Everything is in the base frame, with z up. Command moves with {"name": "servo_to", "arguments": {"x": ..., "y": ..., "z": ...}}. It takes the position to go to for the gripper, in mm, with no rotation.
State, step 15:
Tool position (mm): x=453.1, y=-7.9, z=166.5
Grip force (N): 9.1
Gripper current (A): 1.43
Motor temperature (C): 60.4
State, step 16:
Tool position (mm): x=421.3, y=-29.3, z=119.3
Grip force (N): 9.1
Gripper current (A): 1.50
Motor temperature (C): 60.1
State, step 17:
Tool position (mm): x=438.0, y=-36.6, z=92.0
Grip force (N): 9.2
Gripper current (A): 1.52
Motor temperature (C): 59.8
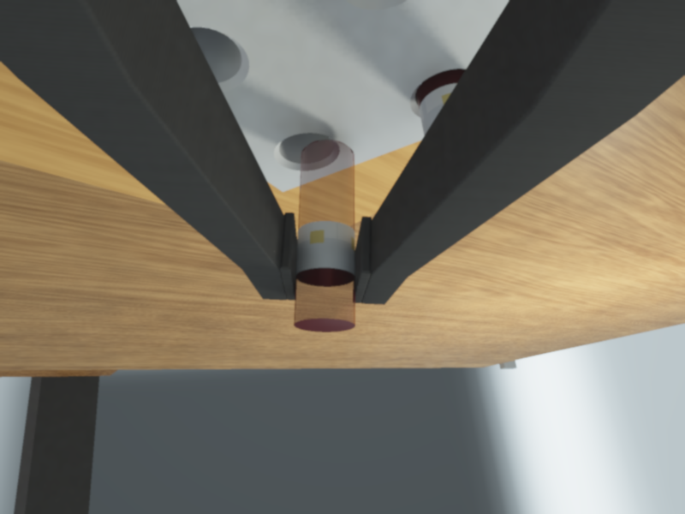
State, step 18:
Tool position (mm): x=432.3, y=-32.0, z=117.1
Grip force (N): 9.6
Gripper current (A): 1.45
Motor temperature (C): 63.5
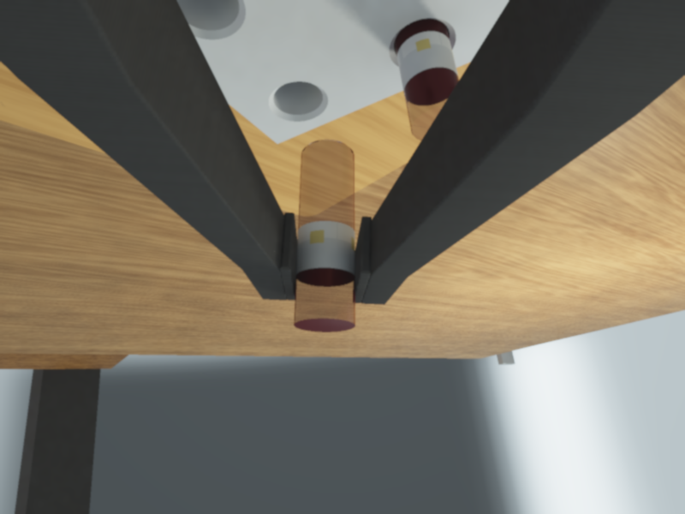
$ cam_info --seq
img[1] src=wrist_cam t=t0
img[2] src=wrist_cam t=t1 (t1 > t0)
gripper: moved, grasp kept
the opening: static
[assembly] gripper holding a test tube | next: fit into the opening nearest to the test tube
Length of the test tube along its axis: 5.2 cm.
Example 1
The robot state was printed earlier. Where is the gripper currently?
x=432.3, y=-32.0, z=117.1
